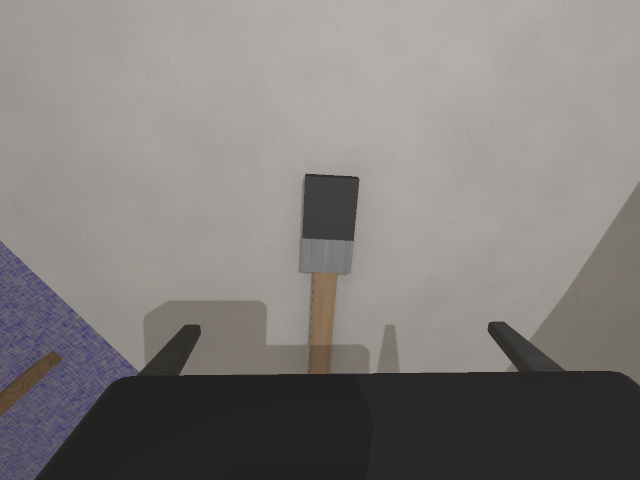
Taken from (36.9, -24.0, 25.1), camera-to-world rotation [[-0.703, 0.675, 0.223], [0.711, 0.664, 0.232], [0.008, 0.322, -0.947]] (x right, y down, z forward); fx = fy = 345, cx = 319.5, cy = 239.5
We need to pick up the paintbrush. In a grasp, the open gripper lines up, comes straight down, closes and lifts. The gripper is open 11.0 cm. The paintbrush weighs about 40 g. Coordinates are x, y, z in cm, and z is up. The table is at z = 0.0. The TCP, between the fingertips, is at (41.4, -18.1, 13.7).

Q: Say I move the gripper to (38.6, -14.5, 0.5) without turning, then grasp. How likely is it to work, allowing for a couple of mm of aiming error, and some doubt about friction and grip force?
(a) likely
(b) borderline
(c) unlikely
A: c

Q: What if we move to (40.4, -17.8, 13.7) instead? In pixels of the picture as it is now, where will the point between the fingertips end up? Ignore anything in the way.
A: (371, 315)

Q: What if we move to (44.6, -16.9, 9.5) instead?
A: (310, 334)

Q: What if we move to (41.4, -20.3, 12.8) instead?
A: (302, 280)

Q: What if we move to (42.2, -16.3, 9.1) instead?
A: (350, 308)
